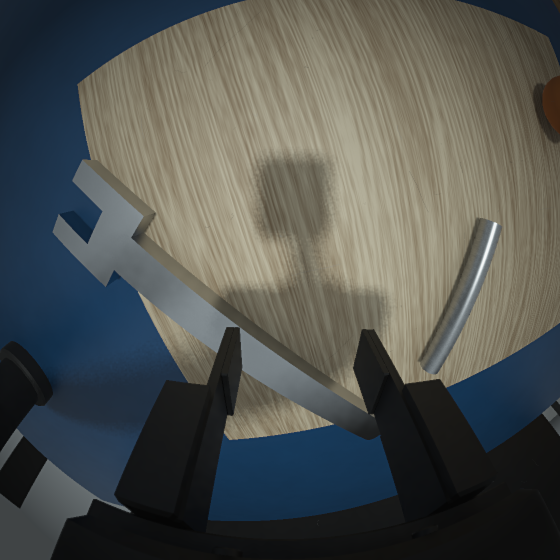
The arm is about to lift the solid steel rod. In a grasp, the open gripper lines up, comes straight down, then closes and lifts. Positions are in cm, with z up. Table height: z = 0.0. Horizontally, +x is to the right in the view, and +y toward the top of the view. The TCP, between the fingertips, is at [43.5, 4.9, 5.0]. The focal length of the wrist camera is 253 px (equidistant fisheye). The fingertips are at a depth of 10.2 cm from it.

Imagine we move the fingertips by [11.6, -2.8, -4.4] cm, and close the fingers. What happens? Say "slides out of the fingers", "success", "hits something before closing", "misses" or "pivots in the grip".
success
